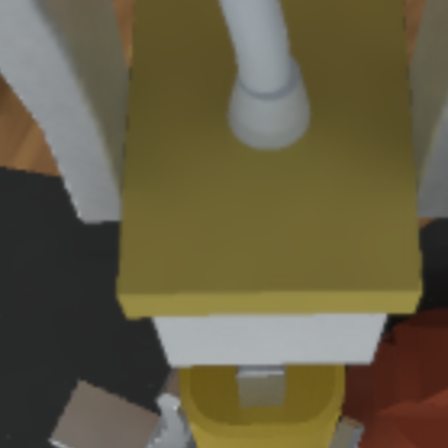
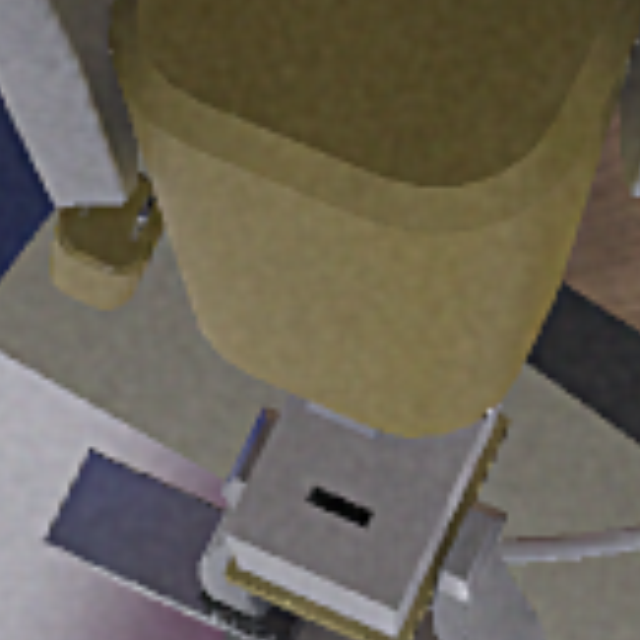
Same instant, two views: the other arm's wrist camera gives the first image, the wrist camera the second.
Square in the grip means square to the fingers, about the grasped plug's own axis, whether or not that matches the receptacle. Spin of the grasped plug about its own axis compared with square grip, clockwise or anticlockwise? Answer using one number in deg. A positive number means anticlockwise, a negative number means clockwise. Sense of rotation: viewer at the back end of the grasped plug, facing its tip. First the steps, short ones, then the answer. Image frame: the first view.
Across its tip, its midline runs from [236, 322] to [284, 322]
Square in the fingers, that would run from [238, 313] to [282, 332]
So it's rolled about 26° clockwise
Final answer: -26
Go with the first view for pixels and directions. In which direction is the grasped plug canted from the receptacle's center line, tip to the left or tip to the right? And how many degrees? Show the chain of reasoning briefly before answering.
Tip at [260, 322]
50 mm back along its center line: [263, 409]
If it were straight, that would be at [264, 408]
The difference has a component of 0.7 px to the left
At about 5.62 px/mm, that's 0.7 / 5.62 = 0.1 mm
Its back end leans asin(0.1 / 50) = 0° that way
Final answer: 0°
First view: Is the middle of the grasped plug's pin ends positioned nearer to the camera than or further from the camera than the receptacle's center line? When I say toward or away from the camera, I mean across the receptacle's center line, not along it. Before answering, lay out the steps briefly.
The first view: tip at [260, 322], receptacle at [269, 234]
The second view: tip at [379, 351], receptacle at [365, 451]
Let g be the gap along the axis, d the offset away from the first view's camera, and s the offset to the right in the first view
s ≈ -1.2 mm
In the first view it looks 11.6 mm out along the axis: 0.39 g - 0.92 d - 0.01 s = 11.6
In the second view it looks 8.3 mm out along the axis: 0.25 g + 0.85 d + 0.46 s = 8.3
Solving: g = 32.0 mm, d = 1.0 mm
Final answer: Further
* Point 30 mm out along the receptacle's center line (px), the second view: [361, 362]
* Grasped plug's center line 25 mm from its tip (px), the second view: [379, 238]
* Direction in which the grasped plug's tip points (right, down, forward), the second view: [-0.10, 0.17, 0.98]
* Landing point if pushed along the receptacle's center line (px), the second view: [380, 448]
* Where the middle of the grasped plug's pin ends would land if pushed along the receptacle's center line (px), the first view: [256, 226]
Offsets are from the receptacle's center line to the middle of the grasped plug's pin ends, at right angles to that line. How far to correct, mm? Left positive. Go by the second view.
1.5 mm
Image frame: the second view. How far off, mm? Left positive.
-1.5 mm
